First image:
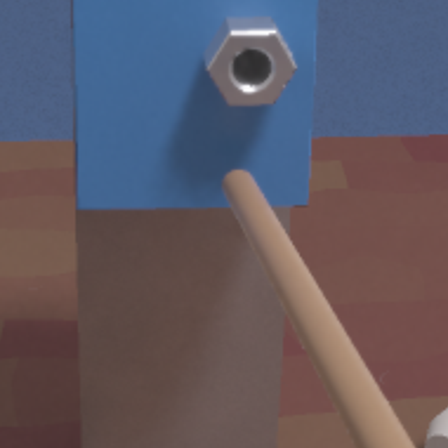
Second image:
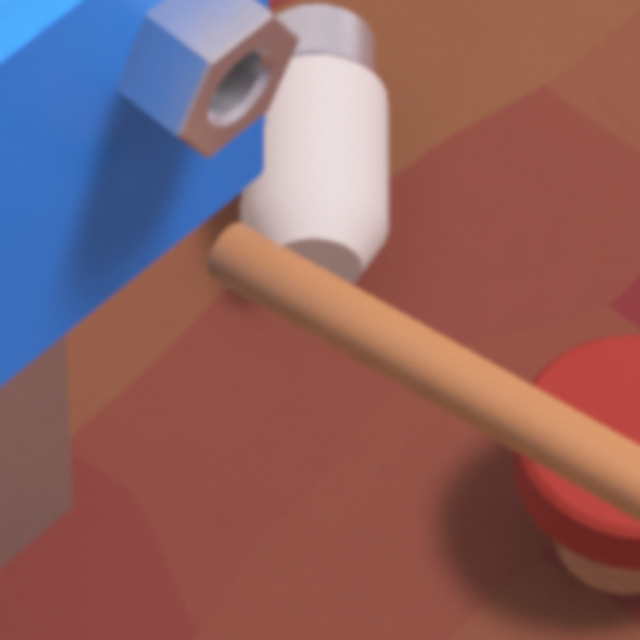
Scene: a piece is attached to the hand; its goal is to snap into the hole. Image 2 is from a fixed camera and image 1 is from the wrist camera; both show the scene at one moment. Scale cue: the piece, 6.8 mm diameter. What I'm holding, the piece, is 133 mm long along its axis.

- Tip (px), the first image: x=238, y=185
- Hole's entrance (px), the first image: x=252, y=69
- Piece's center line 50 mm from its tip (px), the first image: x=289, y=277
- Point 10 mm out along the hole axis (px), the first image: x=257, y=87
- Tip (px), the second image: x=227, y=250
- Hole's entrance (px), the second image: x=240, y=87
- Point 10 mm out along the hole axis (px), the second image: x=310, y=140
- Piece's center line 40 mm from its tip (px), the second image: x=521, y=417
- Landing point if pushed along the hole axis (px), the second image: x=223, y=247
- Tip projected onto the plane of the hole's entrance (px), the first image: x=237, y=183
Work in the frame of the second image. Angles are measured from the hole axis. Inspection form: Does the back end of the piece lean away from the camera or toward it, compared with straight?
The back end leans 3° toward the camera.
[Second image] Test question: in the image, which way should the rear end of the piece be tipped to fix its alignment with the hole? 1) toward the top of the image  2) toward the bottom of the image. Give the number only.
2
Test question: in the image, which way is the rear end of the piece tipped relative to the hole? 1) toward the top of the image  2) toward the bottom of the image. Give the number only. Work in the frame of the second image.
1
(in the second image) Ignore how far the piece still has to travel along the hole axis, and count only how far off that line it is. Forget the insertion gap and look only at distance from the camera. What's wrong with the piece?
Too far from the camera.
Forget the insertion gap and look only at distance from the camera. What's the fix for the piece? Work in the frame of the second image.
Move it toward the camera.
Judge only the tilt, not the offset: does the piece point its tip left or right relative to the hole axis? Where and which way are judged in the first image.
Left
